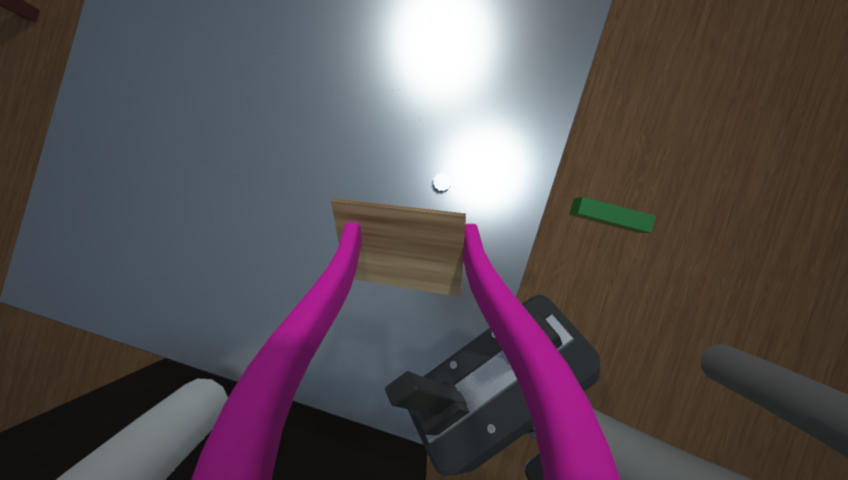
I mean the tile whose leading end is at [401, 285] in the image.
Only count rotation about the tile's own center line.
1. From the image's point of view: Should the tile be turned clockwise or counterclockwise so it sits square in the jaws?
Counterclockwise
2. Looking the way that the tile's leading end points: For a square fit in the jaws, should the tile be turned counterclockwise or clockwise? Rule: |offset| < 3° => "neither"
Counterclockwise
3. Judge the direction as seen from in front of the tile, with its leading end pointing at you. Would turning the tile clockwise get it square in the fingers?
Yes
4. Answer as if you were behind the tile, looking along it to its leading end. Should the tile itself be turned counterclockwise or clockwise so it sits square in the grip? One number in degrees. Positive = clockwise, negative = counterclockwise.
-16
